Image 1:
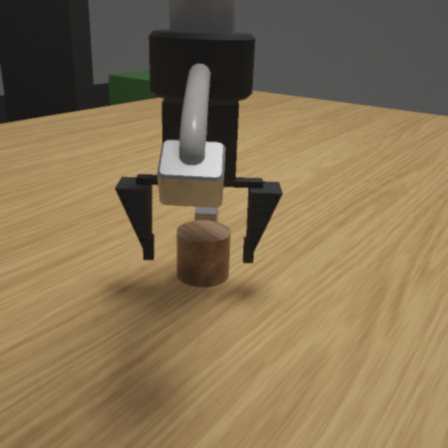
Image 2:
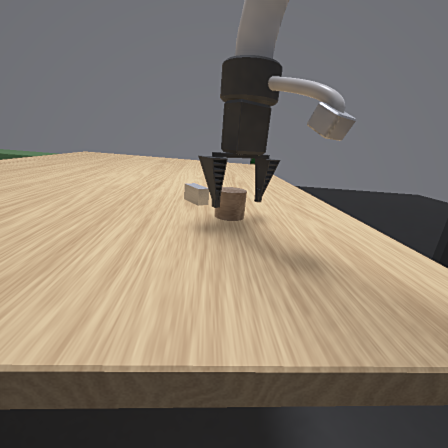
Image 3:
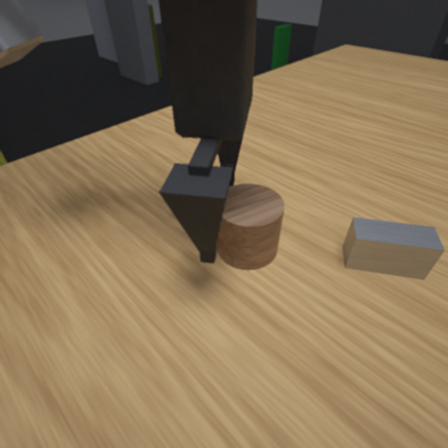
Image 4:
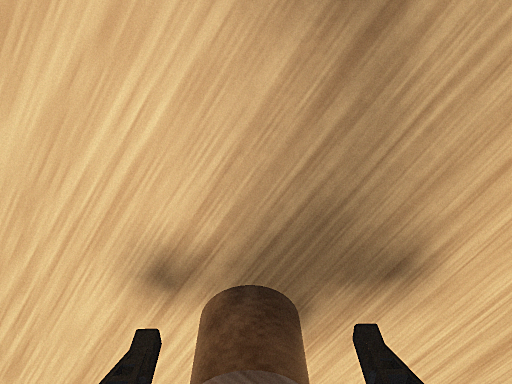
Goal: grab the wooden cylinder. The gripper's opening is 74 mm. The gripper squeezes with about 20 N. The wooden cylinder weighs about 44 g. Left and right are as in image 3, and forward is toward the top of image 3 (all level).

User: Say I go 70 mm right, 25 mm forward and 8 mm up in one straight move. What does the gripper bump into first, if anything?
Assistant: The wooden cylinder
